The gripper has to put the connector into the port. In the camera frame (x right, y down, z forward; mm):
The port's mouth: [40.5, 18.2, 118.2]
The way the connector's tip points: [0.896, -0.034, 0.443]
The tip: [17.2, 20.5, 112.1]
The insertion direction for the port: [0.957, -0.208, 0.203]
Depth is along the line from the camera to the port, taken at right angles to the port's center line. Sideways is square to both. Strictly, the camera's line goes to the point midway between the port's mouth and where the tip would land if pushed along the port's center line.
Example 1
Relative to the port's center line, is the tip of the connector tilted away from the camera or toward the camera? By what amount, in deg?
17° away
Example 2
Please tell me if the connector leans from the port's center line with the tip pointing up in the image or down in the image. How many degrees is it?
5° down
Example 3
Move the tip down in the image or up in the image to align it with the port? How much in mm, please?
2.3 mm down
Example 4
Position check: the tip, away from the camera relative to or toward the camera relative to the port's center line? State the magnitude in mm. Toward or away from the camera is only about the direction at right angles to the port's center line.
1.8 mm toward
